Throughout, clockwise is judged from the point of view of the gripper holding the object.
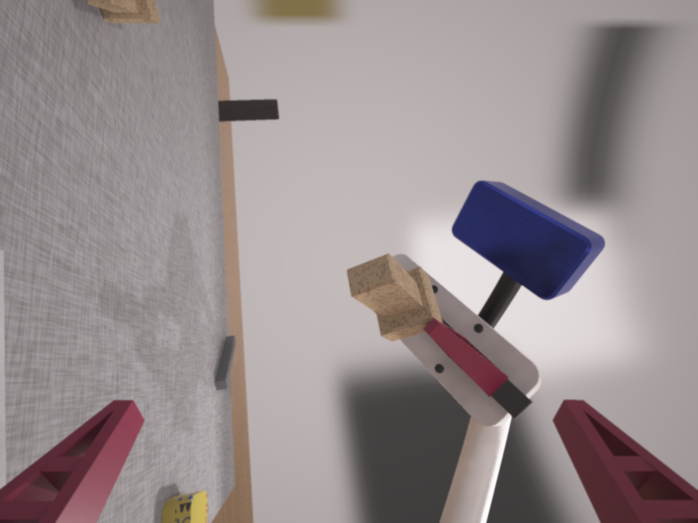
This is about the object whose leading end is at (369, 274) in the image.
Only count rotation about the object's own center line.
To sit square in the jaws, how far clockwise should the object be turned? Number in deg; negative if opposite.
30
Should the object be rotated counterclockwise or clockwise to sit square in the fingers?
Clockwise
